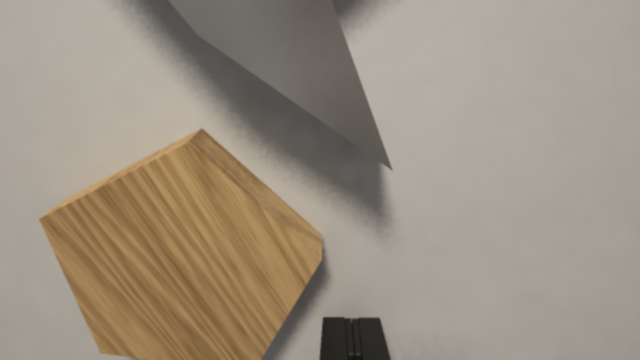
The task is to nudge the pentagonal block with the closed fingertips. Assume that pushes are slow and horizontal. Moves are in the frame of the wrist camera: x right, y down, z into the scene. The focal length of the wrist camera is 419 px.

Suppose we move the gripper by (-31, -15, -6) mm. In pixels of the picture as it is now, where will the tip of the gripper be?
(247, 288)

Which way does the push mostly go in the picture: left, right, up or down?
left

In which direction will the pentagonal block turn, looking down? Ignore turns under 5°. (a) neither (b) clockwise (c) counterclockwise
a

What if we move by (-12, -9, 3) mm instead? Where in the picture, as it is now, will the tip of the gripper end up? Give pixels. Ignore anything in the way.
(313, 299)

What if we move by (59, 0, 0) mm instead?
(540, 330)

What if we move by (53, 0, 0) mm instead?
(519, 330)
